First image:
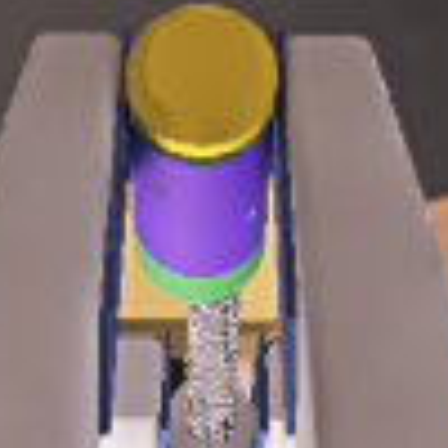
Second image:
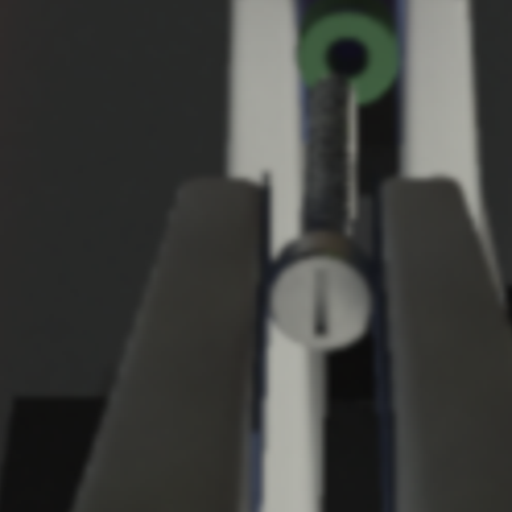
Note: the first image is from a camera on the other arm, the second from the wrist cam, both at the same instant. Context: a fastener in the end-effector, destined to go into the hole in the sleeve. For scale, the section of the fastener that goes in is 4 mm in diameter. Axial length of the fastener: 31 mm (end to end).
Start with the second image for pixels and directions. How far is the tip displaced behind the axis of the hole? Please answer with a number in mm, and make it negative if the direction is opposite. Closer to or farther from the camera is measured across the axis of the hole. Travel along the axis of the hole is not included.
0.0

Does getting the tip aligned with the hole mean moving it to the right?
Yes

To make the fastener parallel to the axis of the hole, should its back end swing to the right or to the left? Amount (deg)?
0°
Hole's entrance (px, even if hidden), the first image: (200, 236)
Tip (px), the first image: (214, 279)
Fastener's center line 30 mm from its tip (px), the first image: (210, 431)
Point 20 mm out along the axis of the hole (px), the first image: (198, 349)
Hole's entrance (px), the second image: (347, 58)
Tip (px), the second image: (333, 94)
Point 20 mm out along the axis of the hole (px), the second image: (342, 170)
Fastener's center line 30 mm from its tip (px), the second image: (321, 295)
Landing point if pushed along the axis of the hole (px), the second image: (335, 57)
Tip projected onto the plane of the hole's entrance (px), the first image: (215, 235)
